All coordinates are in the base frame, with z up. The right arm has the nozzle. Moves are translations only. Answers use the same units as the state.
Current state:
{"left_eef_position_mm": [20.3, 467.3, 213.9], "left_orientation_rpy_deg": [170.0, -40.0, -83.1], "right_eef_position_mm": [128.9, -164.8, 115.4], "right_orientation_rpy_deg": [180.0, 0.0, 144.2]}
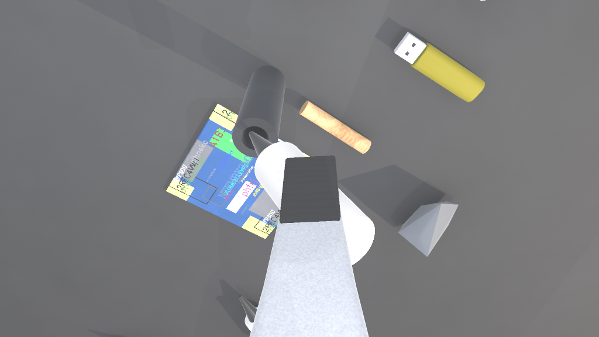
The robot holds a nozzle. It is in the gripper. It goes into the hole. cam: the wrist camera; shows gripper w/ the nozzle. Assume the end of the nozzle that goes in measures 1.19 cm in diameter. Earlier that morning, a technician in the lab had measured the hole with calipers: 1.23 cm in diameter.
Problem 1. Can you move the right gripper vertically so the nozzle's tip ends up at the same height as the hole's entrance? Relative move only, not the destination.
[0.0, 0.0, -0.7]
